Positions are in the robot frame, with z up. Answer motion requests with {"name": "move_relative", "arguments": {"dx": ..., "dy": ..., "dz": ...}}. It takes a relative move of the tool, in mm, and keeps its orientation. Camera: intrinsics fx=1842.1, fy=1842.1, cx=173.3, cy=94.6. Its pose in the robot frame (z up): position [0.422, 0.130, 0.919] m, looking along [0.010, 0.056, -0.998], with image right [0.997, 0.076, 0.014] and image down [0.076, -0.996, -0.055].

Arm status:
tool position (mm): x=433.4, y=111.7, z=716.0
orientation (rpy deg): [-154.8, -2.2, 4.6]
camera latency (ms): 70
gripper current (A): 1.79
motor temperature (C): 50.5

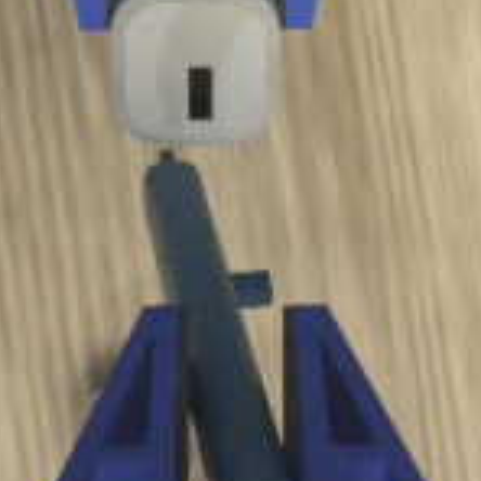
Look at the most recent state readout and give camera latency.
70 ms
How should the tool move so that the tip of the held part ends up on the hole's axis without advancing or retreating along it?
{"name": "move_relative", "arguments": {"dx": 4.3, "dy": 7.0, "dz": 3.3}}
